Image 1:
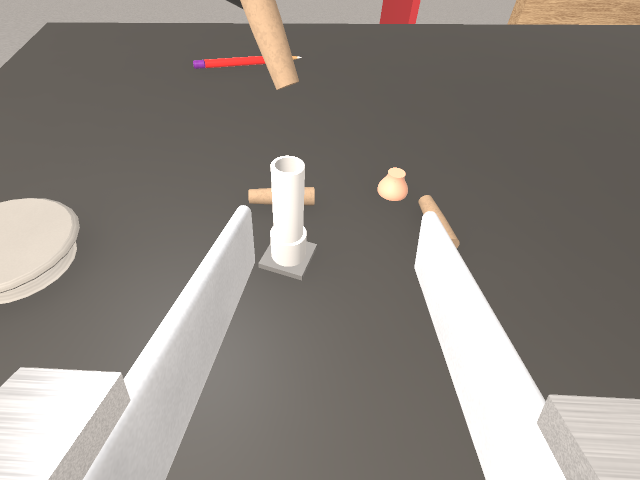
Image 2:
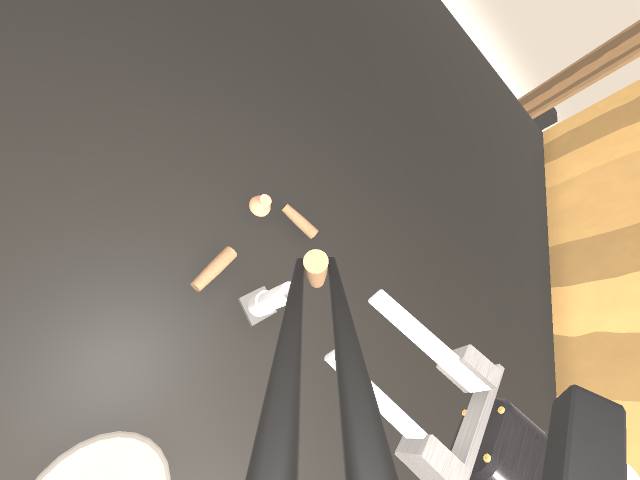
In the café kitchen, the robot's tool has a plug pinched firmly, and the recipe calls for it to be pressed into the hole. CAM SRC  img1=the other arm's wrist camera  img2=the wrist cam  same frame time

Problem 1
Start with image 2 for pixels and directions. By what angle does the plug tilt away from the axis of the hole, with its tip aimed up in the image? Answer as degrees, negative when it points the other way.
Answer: -12

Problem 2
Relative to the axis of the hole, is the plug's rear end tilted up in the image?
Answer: yes

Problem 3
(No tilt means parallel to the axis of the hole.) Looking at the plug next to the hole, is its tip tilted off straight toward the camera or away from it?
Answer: Its tip is tilted off away from the camera.

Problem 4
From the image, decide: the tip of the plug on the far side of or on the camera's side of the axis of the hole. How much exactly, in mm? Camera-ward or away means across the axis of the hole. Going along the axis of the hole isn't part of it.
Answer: 0.0 mm
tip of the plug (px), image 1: [287, 85]
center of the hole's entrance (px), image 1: [287, 164]
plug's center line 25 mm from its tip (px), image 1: [263, 15]
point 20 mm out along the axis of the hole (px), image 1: [287, 124]
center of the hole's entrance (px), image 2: [290, 292]
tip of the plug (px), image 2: [316, 280]
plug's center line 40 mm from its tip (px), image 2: [315, 262]
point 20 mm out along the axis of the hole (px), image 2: [304, 286]
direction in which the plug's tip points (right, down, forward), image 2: [0.00, 0.34, 0.94]
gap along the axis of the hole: 35.9 mm
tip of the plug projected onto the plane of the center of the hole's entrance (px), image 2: [290, 291]
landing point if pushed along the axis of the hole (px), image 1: [288, 164]

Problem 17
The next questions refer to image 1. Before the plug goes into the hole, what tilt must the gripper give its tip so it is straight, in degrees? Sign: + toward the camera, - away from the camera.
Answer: -26°

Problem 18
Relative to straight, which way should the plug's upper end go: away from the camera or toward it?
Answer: Its upper end should go toward the camera.
